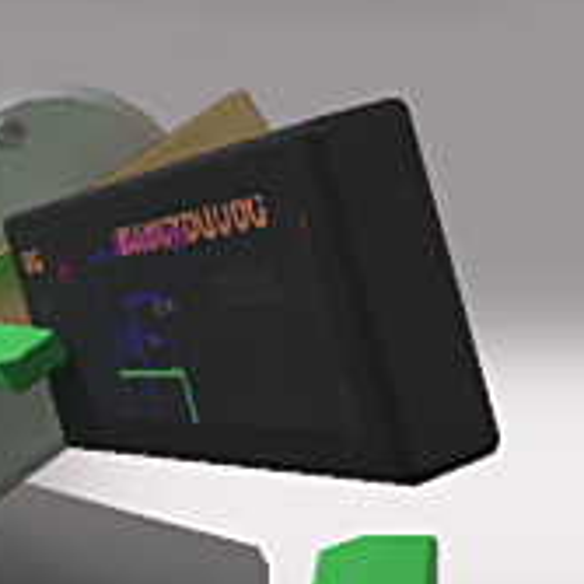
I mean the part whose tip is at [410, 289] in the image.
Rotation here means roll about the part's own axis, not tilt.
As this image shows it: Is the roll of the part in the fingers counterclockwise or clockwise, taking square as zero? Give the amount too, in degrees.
clockwise, 18.2°

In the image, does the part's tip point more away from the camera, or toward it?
toward
